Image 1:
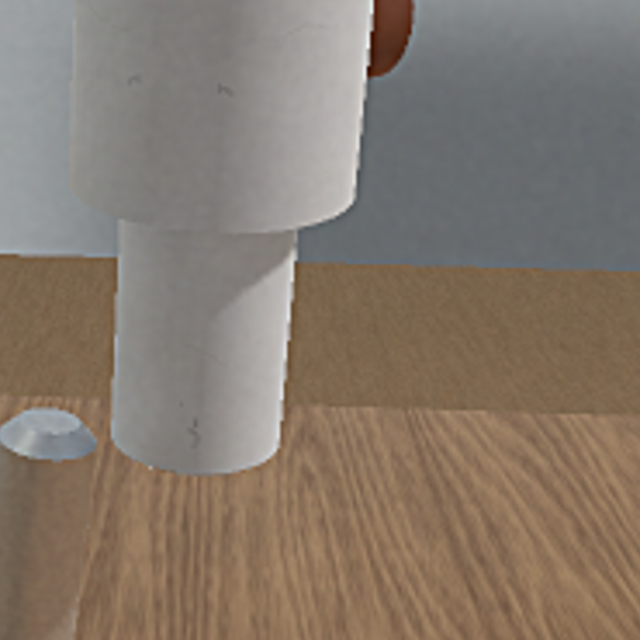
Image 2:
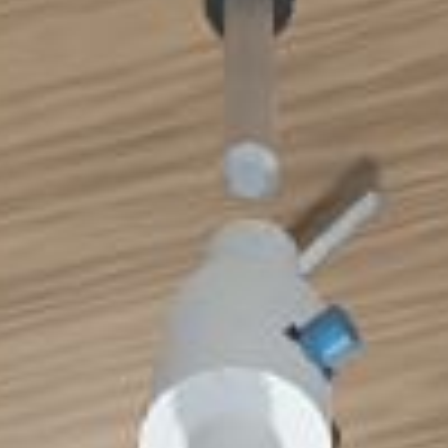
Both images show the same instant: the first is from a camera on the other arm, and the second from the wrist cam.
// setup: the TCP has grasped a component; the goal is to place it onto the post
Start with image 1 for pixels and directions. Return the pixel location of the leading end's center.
(194, 439)
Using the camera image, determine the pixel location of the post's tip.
(49, 420)
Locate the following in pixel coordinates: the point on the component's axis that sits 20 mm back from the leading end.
(210, 199)
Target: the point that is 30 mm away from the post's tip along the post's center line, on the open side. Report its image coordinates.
(87, 53)
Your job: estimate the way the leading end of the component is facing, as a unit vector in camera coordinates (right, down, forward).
[-0.02, 0.89, 0.46]
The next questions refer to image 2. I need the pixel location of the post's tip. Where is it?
(248, 179)
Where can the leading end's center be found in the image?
(252, 264)
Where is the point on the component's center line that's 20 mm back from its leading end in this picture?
(245, 333)
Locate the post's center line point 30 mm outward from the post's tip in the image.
(248, 295)
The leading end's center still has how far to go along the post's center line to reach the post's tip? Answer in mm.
0.6 mm
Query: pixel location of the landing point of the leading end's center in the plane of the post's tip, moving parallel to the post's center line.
(252, 262)
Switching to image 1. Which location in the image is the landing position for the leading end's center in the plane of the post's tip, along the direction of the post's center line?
(193, 446)
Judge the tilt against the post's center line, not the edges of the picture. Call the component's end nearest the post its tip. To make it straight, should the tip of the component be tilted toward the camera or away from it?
The tip should be tilted 2° toward the camera.
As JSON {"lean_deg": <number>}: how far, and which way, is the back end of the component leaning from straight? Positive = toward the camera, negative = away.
{"lean_deg": 2}
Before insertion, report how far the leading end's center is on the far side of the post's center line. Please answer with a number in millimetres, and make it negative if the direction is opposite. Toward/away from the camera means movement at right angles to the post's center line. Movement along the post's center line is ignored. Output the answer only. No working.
-1.6
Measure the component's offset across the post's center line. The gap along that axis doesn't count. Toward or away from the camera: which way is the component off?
Toward the camera
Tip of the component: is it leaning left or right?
Right.
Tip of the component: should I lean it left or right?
Left.
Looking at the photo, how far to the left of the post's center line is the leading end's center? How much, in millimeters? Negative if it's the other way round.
-11.9
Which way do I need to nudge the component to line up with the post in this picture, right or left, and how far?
Left, 11.9 mm
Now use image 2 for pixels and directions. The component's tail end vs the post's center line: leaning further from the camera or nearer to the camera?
Nearer
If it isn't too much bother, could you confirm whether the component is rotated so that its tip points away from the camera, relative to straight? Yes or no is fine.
Yes
